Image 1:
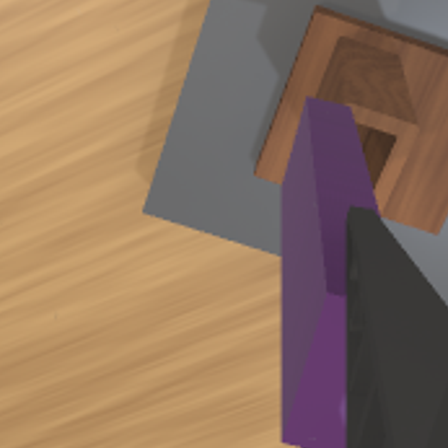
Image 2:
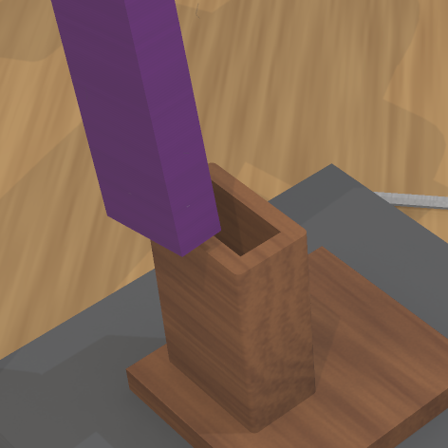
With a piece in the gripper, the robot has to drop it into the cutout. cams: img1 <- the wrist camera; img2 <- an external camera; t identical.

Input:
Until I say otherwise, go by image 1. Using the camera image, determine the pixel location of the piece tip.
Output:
(315, 147)
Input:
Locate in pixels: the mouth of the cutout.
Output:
(358, 171)
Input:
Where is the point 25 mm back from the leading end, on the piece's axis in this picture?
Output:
(319, 180)
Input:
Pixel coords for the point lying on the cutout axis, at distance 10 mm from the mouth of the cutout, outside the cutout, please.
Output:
(360, 187)
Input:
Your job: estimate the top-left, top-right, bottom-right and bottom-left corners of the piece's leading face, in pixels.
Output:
(306, 95), (350, 106), (323, 198), (281, 187)
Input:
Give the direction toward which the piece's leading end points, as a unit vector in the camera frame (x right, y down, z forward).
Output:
[0.02, -0.29, 0.96]
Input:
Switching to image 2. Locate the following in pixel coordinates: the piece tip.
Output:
(163, 223)
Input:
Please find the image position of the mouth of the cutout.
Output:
(224, 216)
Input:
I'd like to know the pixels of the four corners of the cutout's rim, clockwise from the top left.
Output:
(169, 201), (209, 178), (281, 231), (240, 256)
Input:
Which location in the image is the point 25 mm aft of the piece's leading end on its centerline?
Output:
(143, 137)
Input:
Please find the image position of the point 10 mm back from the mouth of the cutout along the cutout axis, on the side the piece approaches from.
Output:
(221, 185)
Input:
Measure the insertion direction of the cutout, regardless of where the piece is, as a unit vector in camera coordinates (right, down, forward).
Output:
[0.01, 0.73, 0.69]
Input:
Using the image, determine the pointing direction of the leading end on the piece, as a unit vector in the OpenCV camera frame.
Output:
[0.09, 0.78, 0.62]
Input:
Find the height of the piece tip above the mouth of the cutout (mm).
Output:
4.0
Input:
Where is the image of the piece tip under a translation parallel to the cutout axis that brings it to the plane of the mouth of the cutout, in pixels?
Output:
(165, 235)
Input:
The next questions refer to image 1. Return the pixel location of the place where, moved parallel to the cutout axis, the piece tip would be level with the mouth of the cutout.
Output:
(315, 141)
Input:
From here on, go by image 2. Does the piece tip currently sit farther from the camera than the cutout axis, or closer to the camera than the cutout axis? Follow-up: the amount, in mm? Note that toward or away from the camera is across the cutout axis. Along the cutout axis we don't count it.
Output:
4.3 mm closer
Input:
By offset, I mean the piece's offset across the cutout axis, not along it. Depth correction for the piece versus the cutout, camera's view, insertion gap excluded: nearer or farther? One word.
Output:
farther
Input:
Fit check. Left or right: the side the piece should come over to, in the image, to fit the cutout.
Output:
Right
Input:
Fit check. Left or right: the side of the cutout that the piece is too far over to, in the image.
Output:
Left
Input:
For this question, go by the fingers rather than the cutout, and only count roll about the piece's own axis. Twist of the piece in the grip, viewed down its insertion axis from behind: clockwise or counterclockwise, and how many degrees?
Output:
Clockwise 4°
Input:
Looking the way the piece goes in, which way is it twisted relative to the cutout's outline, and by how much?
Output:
Counterclockwise, 5°
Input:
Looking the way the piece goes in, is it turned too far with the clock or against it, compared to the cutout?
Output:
Against it
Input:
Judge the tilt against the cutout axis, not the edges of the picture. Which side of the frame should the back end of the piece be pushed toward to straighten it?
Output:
Right
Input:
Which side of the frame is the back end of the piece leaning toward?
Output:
Left
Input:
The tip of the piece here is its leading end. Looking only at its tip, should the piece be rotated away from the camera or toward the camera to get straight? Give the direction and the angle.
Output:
Away from the camera, 6°
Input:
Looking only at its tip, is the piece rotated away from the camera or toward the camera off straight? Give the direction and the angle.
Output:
Toward the camera, 6°
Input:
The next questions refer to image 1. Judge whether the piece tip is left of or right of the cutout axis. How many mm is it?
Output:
11.9 mm left
